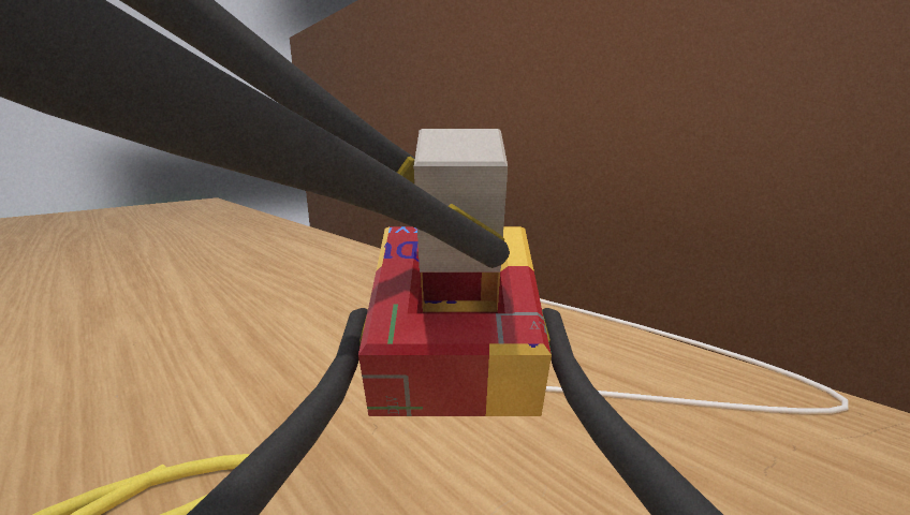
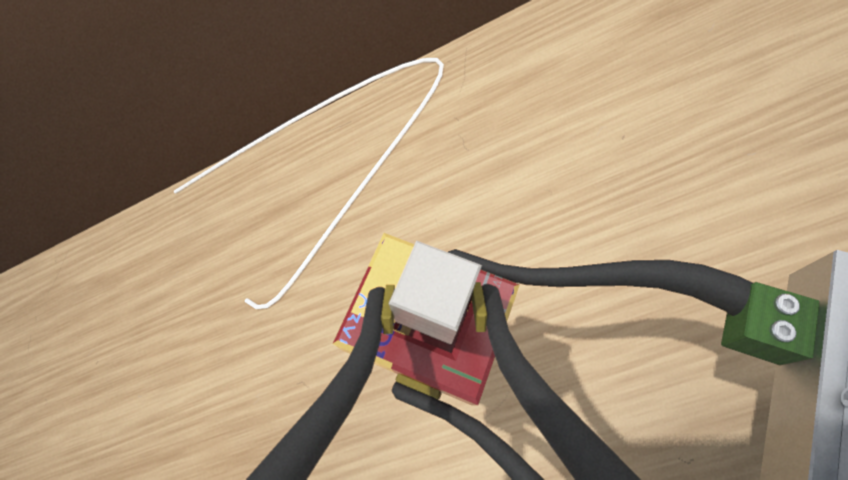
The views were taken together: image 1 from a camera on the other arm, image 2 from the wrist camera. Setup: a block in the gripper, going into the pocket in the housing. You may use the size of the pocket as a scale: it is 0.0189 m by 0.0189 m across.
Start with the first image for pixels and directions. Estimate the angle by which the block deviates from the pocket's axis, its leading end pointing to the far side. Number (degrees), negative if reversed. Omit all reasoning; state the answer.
0

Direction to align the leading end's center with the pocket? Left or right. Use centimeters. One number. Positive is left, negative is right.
-0.03

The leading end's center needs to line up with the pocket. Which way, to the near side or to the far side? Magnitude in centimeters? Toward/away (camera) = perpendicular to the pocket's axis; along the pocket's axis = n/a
0.00 cm

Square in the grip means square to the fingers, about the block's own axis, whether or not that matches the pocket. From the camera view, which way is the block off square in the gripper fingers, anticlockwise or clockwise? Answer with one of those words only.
clockwise

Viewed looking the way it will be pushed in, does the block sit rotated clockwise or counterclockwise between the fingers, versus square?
clockwise
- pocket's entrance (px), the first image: [460, 280]
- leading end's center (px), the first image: [459, 251]
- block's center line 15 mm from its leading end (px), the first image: [460, 189]
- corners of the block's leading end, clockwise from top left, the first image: [426, 232], [492, 231], [497, 272], [422, 272]
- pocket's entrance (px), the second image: [433, 310]
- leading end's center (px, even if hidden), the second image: [434, 305]
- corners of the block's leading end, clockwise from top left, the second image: [419, 271], [469, 290], [449, 341], [398, 320]
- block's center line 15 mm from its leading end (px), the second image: [435, 293]
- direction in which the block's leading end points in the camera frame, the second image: [0.00, 0.34, 0.94]
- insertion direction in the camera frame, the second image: [0.00, 0.34, 0.94]
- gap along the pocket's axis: 0.80 cm
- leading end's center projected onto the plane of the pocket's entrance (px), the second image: [433, 311]
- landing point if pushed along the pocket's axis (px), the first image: [459, 280]
